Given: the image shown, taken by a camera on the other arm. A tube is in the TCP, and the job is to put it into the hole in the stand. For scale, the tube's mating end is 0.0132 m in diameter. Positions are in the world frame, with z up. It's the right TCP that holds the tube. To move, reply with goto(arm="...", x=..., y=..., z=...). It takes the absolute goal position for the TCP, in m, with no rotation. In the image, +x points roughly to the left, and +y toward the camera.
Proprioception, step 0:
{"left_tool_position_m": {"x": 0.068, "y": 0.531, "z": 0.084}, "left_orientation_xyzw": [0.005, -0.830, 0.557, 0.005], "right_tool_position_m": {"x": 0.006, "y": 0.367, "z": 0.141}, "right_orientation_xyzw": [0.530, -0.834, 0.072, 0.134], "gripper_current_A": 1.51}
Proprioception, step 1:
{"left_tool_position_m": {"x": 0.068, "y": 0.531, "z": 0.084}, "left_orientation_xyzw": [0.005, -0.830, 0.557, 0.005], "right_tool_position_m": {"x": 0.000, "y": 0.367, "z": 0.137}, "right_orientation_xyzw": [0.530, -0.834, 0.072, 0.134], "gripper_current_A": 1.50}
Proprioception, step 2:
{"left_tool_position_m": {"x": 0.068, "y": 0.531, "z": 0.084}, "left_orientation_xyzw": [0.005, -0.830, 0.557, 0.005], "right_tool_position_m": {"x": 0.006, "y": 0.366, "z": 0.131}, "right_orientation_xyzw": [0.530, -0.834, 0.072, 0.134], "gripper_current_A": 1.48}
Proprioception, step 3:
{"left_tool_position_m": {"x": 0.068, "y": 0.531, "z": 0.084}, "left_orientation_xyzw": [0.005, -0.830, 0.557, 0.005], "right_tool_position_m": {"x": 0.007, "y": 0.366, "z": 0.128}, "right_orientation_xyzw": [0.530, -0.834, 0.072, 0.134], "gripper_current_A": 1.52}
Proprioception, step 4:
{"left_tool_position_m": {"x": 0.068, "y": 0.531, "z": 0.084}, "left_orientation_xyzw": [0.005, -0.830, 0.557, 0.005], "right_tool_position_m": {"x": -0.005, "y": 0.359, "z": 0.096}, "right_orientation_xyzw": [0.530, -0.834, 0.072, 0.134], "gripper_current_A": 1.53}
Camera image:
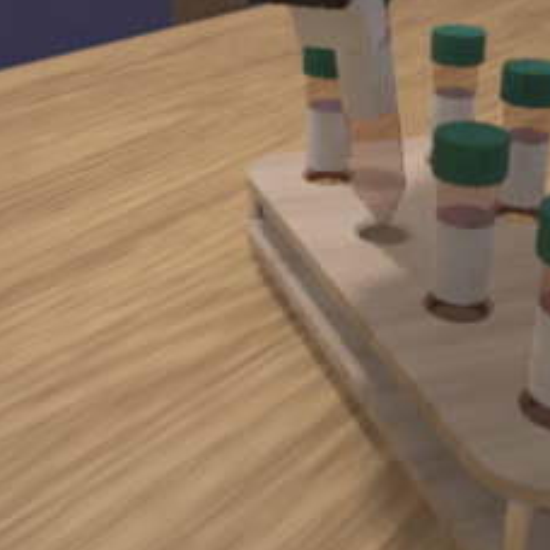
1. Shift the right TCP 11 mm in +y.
goto(arm="right", x=-0.005, y=0.370, z=0.096)
